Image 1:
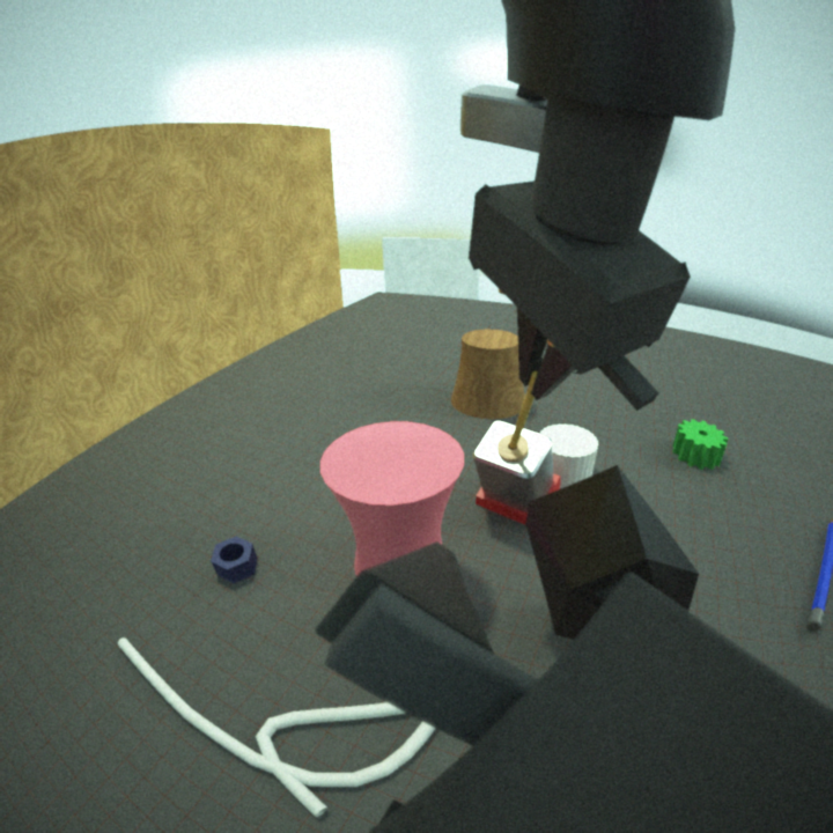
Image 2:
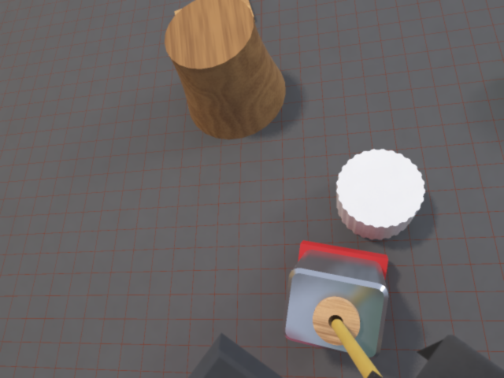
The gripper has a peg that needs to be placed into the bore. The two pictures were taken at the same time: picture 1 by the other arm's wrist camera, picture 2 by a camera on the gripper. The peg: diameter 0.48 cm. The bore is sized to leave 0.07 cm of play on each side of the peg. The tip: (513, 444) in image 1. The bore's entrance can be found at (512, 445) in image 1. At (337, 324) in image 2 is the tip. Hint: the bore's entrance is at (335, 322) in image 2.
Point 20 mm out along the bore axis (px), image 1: (509, 424)
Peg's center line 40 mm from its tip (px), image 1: (527, 404)
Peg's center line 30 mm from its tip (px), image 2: (359, 357)
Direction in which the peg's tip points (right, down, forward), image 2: [-0.02, 0.00, 1.00]
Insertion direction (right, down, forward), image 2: [0.28, -0.03, 0.96]
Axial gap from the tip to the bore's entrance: 1.7 mm
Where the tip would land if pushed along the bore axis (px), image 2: (337, 323)
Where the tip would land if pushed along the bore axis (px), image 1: (513, 446)

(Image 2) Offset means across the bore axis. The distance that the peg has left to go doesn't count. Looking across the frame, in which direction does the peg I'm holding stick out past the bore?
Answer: To the right.

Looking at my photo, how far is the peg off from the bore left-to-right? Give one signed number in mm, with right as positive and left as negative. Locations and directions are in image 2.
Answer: +0.7 mm

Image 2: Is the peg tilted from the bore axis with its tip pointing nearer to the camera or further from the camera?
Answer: Further

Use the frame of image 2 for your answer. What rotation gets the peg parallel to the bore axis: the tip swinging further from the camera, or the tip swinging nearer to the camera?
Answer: Nearer

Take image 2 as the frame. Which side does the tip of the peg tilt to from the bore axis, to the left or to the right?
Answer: Left

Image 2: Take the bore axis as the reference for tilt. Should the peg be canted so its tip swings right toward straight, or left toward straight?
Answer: Right
